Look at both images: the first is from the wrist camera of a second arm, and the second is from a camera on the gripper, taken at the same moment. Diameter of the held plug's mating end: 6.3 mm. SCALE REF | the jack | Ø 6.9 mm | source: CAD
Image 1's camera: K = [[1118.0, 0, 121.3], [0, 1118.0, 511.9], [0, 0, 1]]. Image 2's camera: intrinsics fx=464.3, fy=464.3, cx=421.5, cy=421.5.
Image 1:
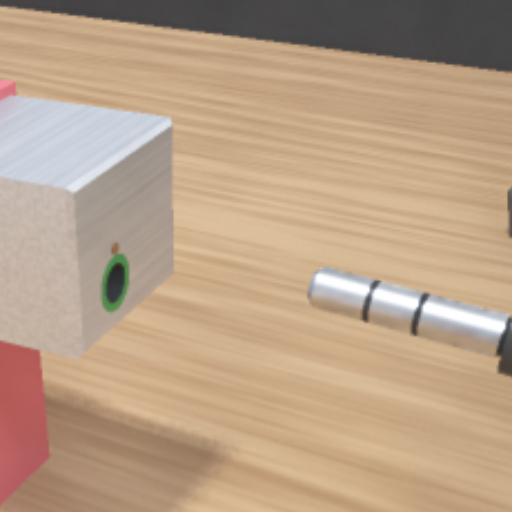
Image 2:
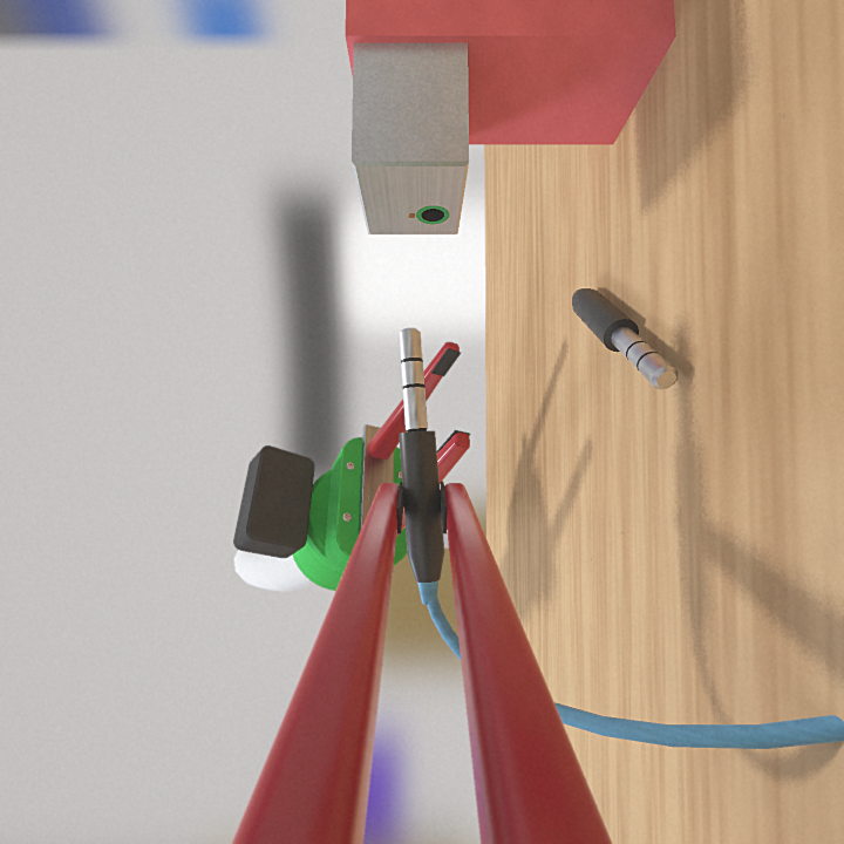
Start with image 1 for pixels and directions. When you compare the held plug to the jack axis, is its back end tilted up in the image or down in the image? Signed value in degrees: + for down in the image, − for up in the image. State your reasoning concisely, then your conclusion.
Tip at (313, 285)
20 mm back along its center line: (441, 320)
If it were straight, that would be at (443, 310)
The difference has a component of 9.3 px down in the image
At about 7.04 px/mm, that's 9.3 / 7.04 = 1.3 mm
Its back end leans asin(1.3 / 20) = 4° that way, so its tip points up in the image
So: 4

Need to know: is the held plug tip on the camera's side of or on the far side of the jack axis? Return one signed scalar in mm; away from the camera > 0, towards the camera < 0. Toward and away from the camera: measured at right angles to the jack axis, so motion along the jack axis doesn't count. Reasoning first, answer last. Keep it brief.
Image 1: tip at (313, 285), jack at (115, 283)
Image 2: tip at (409, 329), jack at (432, 215)
Let g be the gap along the axis, d the offset away from image 1's camera, and s the offset downward in image 1
s ≈ -5.8 mm
In image 1 it looks 29.6 mm out along the axis: 0.89 g + 0.45 d + 0.01 s = 29.6
In image 2 it looks 30.3 mm out along the axis: 0.86 g - 0.44 d + 0.25 s = 30.3
Solving: g = 35.1 mm, d = -3.5 mm
So: -3.5
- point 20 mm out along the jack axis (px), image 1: (223, 305)
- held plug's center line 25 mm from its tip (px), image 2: (415, 415)
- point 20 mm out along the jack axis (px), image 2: (433, 279)
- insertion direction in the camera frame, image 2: [0.00, -0.99, 0.11]
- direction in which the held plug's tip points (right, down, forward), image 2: [-0.07, -0.99, 0.11]
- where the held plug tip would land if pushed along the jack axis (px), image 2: (409, 216)
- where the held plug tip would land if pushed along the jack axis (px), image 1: (112, 246)
